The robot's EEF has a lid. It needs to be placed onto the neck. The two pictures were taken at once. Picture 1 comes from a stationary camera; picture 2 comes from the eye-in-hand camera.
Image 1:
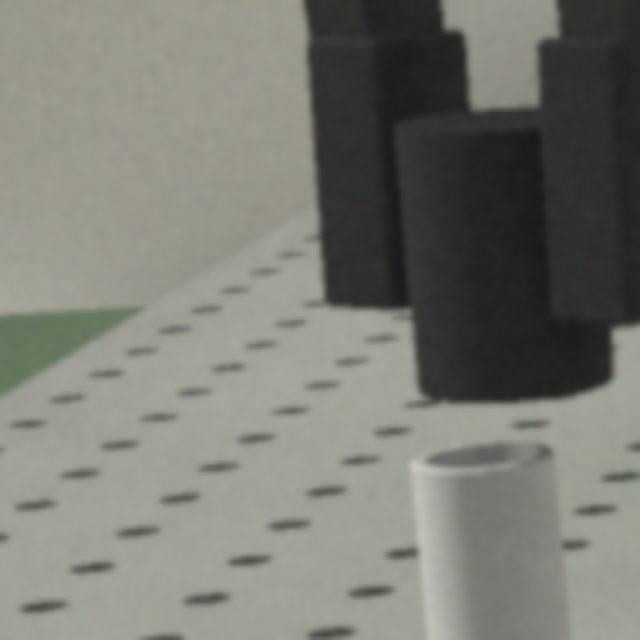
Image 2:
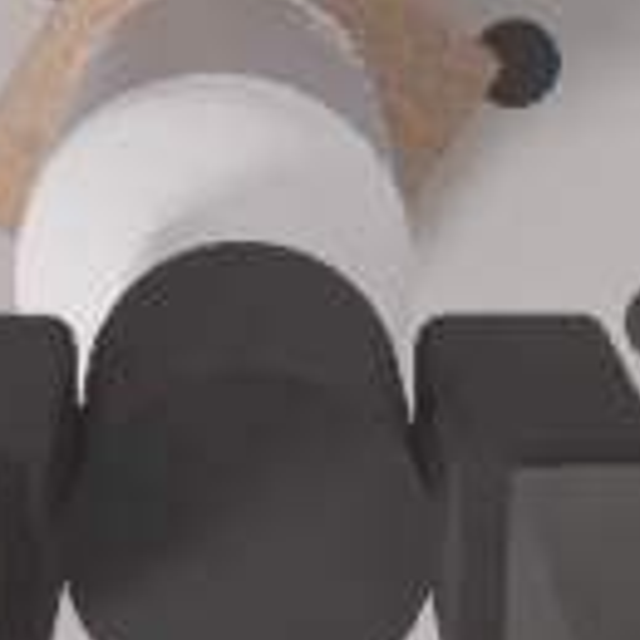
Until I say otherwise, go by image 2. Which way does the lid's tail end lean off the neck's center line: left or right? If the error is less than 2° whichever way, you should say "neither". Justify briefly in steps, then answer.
Leading end at [242, 391]
20 mm back along its center line: [248, 542]
If it were straight, that would be at [242, 545]
The difference has a component of 5.6 px right
At about 24.29 px/mm, that's 5.6 / 24.29 = 0.2 mm
Its tail end leans asin(0.2 / 20) = 1° that way, so its leading end points left
Final answer: neither

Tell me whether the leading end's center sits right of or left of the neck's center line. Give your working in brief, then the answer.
Leading end at [242, 391], neck at [211, 414]
Gap along the axis ≈ 5.1 mm
Pushed straight on, it lands at [242, 359]
Its miss has a component of 30.3 px right
Scale that way ≈ 19.78 px/mm
Offset = 30.3 / 19.78 = 1.5 mm
Final answer: right

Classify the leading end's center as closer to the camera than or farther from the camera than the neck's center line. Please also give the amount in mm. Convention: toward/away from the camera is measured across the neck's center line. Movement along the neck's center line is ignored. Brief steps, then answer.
Image 2: leading end at [242, 391], neck at [211, 414]
Image 1: leading end at [517, 386], neck at [482, 455]
Let g be the gap along the axis, d the offset away from image 2's camera, and s the offset to the right in image 2
s ≈ 1.5 mm
In image 2 it looks -1.2 mm out along the axis: 0.33 g + 0.94 d - 0.02 s = -1.2
In image 1 it looks 5.1 mm out along the axis: 0.98 g - 0.14 d - 0.13 s = 5.1
Solving: g = 5.0 mm, d = -3.0 mm
Final answer: 3.0 mm closer

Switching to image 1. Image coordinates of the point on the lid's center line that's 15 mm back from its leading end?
[501, 195]

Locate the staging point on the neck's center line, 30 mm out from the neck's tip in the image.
[445, 71]

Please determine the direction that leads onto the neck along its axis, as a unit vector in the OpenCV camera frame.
[0.07, 0.97, 0.22]

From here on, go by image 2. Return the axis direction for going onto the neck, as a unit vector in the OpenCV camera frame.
[0.00, -0.19, 0.98]

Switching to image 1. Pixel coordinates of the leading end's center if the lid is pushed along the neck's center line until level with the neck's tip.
[522, 449]

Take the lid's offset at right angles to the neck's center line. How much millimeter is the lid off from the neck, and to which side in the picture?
3.2 mm to the right
